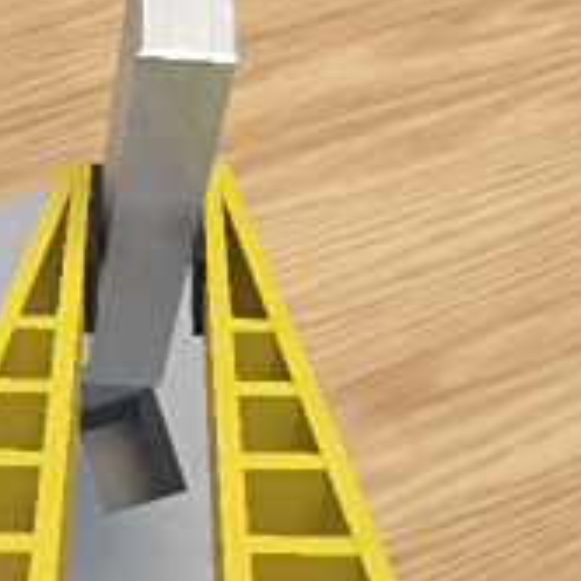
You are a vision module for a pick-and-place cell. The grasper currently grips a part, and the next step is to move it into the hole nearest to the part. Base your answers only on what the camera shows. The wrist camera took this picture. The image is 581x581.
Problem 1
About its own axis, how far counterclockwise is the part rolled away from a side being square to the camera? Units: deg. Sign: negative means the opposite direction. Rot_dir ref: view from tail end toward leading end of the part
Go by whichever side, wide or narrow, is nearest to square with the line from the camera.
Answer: 8.2
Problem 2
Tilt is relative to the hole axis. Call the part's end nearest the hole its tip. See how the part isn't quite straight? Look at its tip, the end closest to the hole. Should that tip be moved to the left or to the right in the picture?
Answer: Right
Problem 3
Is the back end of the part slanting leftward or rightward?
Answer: It slants rightward.
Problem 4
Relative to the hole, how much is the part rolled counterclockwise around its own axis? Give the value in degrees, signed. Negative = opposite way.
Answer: -17.9
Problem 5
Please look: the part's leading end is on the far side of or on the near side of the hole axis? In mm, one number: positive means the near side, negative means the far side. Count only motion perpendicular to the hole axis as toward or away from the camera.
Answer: 0.6
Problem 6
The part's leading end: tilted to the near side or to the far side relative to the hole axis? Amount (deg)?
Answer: 1.5° to the near side
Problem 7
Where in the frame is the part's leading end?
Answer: [124, 315]
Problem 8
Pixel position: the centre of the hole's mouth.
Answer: [123, 429]
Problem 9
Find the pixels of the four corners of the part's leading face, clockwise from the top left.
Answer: [91, 246], [161, 250], [160, 389], [85, 385]
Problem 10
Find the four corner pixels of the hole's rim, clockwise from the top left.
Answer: [60, 371], [141, 348], [188, 490], [104, 516]
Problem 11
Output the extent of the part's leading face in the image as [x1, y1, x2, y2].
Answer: [85, 246, 161, 389]
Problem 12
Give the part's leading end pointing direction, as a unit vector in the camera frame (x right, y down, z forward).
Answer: [-0.11, 0.62, 0.78]
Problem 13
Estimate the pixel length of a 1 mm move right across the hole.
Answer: 8.4
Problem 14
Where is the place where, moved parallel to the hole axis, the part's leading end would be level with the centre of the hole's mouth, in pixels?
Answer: [125, 434]
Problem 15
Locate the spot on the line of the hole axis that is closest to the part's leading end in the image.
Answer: [122, 310]
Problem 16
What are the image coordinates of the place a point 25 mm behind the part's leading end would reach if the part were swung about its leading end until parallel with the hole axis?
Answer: [124, 192]
